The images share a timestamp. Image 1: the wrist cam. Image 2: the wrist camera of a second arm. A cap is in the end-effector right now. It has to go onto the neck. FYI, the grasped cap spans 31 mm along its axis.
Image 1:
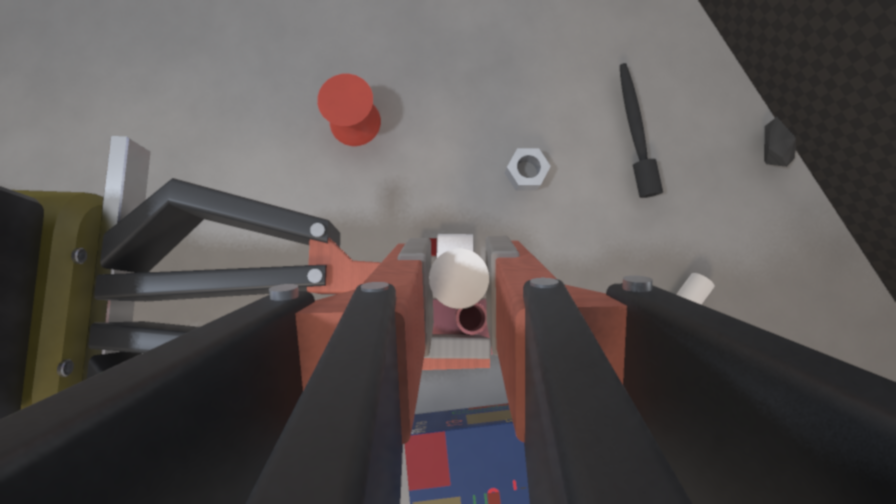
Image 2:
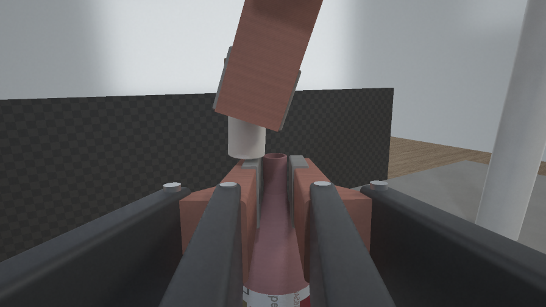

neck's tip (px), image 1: [472, 317]
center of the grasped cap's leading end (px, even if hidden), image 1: [459, 280]
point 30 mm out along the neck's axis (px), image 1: [479, 319]
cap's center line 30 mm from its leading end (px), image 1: [459, 278]
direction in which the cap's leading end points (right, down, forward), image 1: [0.02, 0.08, 1.00]
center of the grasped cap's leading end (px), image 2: [246, 154]
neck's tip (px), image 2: [274, 155]
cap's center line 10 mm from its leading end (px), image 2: [246, 131]
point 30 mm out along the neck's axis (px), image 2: [274, 86]
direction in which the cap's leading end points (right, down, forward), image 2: [-0.04, 0.97, 0.26]
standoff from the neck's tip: 1.8 mm
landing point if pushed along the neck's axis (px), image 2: [246, 158]
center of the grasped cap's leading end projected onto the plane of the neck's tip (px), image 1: [458, 280]
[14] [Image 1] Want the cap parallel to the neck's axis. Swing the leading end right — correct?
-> no
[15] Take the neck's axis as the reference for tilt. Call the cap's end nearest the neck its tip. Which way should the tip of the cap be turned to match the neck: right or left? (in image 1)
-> Left
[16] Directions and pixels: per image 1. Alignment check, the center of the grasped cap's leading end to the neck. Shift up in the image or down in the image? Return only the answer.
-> down
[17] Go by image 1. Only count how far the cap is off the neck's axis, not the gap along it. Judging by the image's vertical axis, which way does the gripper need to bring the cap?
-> Down
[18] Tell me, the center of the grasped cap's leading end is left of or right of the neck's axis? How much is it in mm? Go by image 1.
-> left, 4.3 mm
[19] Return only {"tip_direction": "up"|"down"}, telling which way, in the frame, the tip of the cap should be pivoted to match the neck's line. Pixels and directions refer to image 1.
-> {"tip_direction": "down"}
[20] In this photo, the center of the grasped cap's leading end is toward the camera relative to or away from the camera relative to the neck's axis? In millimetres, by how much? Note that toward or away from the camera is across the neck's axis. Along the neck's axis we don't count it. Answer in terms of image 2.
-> toward, 3.9 mm
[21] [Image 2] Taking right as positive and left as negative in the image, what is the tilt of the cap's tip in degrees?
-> -3°
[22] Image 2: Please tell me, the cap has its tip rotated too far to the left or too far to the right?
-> Too far to the left.
